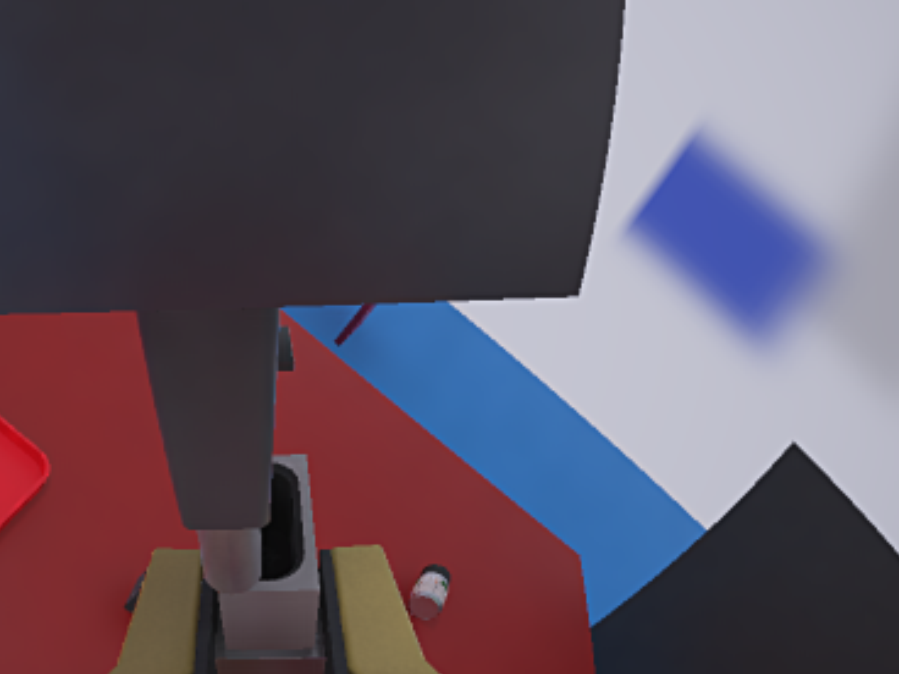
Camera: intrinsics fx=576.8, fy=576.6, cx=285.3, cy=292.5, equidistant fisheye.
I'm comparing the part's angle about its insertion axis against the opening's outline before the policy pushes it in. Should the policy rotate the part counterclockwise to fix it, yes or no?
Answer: No.

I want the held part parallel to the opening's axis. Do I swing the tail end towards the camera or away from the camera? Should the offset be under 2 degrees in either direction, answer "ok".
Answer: ok

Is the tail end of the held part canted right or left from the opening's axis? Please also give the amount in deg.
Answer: 0 degrees

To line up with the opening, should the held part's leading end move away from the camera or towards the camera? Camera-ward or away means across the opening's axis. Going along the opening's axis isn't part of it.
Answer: away

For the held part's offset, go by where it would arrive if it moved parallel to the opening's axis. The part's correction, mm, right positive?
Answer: 5 mm

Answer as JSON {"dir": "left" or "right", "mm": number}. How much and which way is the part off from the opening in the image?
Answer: {"dir": "left", "mm": 5}

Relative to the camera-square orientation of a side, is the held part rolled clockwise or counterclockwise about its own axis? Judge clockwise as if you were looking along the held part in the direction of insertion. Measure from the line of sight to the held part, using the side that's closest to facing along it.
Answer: clockwise

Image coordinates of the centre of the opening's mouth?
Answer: (267, 516)

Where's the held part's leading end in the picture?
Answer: (232, 535)

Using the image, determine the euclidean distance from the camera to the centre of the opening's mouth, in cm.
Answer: 7.7 cm

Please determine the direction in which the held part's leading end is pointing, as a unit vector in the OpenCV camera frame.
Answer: [-0.01, 0.89, 0.45]

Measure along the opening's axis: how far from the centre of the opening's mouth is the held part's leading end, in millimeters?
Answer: 1 mm

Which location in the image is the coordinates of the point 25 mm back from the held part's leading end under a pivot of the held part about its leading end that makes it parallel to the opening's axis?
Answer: (219, 371)

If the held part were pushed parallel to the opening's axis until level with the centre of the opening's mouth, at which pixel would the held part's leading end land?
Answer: (232, 540)
